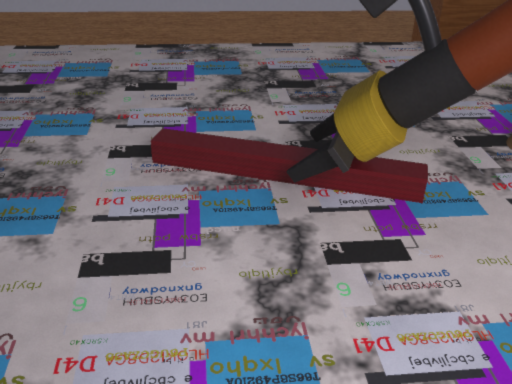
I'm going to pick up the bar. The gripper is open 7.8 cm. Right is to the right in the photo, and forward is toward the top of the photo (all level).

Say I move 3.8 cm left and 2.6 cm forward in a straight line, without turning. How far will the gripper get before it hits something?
All the way
